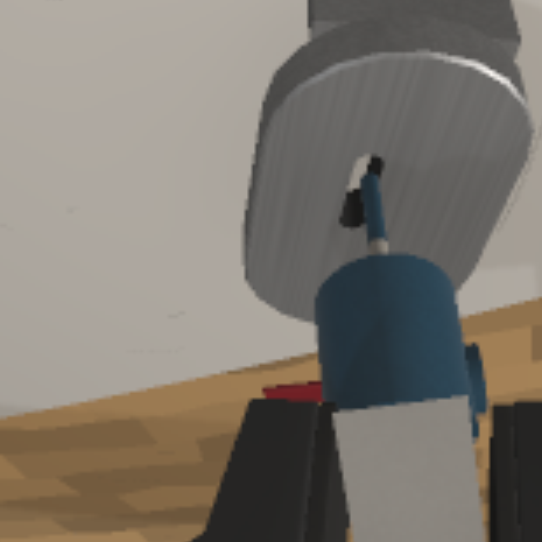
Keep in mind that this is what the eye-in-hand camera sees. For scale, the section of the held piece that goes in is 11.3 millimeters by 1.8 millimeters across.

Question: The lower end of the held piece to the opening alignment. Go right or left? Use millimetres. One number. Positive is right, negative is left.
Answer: -1.0

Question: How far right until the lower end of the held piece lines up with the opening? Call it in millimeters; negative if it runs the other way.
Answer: -1.0

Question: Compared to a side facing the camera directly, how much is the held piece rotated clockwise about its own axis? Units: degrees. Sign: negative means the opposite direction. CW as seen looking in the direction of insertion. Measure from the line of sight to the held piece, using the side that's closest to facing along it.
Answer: 1

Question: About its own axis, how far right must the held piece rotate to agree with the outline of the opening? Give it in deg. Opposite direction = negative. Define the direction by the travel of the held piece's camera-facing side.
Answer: 15

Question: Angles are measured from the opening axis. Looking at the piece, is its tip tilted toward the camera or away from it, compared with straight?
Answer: toward

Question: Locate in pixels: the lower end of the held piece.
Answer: (371, 203)

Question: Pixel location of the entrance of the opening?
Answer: (360, 193)

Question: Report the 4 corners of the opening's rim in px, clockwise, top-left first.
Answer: (357, 154), (386, 156), (364, 228), (337, 227)

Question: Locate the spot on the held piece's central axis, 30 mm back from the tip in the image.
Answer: (408, 478)

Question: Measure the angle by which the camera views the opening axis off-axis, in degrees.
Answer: 52 deg

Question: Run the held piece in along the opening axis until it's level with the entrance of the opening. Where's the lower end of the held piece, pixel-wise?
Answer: (370, 188)
